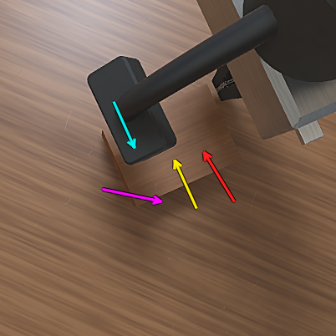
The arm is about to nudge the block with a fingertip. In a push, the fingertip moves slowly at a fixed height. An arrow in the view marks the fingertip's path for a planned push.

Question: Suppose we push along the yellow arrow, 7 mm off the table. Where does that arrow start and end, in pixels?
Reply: From (196, 207) to (174, 160)

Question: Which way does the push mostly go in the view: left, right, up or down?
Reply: up

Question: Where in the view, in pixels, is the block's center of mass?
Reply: (168, 146)

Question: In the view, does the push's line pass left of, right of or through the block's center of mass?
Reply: Through it

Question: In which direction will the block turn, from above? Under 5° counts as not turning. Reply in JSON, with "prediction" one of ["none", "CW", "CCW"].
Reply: {"prediction": "none"}
